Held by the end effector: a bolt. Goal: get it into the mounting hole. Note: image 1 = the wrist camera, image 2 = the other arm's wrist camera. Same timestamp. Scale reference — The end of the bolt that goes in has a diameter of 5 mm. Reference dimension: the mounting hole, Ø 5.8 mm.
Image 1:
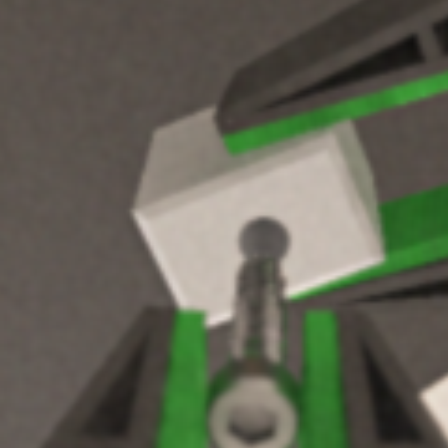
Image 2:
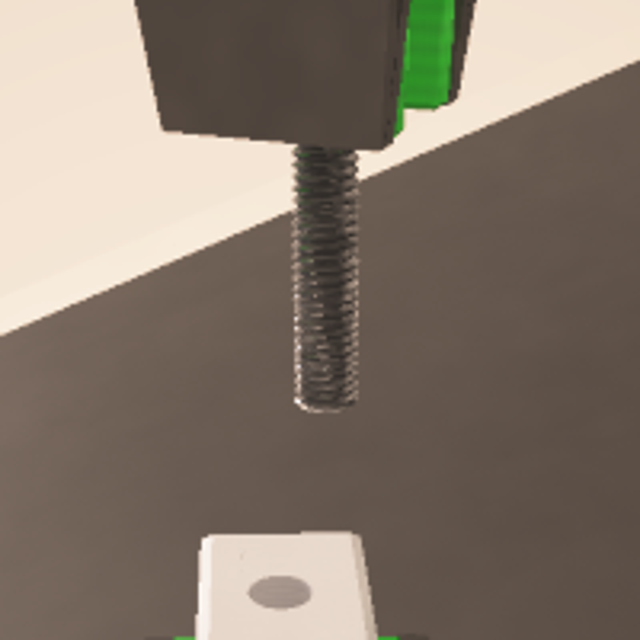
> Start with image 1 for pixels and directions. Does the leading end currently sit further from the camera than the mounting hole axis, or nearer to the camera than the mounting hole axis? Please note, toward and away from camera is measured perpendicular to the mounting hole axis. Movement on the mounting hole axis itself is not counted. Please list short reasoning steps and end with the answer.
Image 1: leading end at (261, 277), mounting hole at (264, 241)
Image 2: leading end at (326, 402), mounting hole at (280, 592)
Let g be the gap along the axis, d the offset away from image 1's camera, and s the offset to the right in image 1
s ≈ -0.1 mm
In image 1 it looks 3.4 mm out along the axis: 0.38 g + 0.92 d = 3.4
In image 2 it looks 15.1 mm out along the axis: 0.85 g + 0.21 d - 0.48 s = 15.1
Solving: g = 18.7 mm, d = -4.0 mm
So: nearer
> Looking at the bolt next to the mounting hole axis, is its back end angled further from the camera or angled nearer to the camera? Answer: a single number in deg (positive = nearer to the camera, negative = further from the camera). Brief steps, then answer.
Leading end at (261, 277)
20 mm back along its center line: (255, 380)
If it were straight, that would be at (257, 375)
The difference has a component of 4.8 px further from the camera
At about 10.63 px/mm, that's 4.8 / 10.63 = 0.5 mm
Its back end leans asin(0.5 / 20) = 1° that way, so its leading end points nearer to the camera
So: -1
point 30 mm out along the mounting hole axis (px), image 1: (258, 370)
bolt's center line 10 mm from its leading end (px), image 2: (325, 274)
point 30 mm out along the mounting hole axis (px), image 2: (277, 251)
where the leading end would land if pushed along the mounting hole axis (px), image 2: (322, 600)
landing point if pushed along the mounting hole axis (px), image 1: (264, 206)
